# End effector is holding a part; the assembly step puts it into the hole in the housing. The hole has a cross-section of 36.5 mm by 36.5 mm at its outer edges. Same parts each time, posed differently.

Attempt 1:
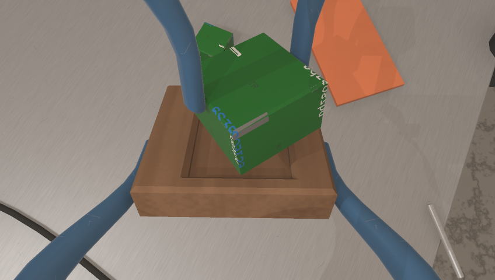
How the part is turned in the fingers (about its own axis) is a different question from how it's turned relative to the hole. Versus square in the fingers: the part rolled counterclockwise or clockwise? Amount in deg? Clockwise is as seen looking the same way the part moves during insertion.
0°
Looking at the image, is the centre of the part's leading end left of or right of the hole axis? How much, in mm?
Right, 5.3 mm
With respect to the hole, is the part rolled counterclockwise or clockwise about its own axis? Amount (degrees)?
Counterclockwise, 33°
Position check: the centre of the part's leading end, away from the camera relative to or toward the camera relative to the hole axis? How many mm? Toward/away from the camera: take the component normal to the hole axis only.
Away, 0.5 mm
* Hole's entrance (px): [241, 137]
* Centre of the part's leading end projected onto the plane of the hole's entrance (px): [254, 137]
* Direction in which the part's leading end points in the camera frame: [0.09, 0.60, 0.79]

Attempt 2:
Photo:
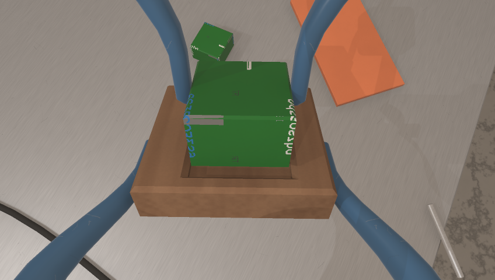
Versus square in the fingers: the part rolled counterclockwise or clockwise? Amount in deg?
0°
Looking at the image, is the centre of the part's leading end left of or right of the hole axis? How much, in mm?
0.0 mm
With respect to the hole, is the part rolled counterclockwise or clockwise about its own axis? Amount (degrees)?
0°
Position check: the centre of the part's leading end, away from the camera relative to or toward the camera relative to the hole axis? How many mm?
0.0 mm
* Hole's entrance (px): [241, 137]
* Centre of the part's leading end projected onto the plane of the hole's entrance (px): [241, 137]
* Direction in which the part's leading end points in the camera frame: [-0.01, 0.72, 0.69]

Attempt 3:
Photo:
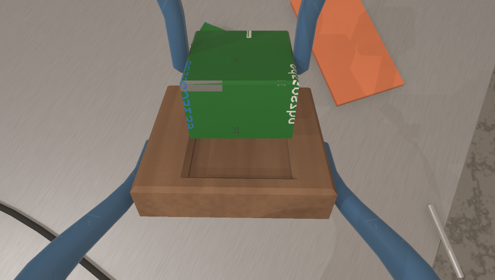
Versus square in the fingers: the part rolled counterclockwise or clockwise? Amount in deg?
0°
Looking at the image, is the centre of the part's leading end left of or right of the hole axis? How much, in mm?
Right, 0.3 mm
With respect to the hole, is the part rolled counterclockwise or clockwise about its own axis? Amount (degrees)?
0°
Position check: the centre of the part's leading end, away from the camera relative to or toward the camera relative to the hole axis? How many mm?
Away, 3.4 mm
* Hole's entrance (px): [241, 137]
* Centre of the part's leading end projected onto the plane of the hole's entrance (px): [242, 131]
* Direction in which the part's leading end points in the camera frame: [0.01, 0.72, 0.70]
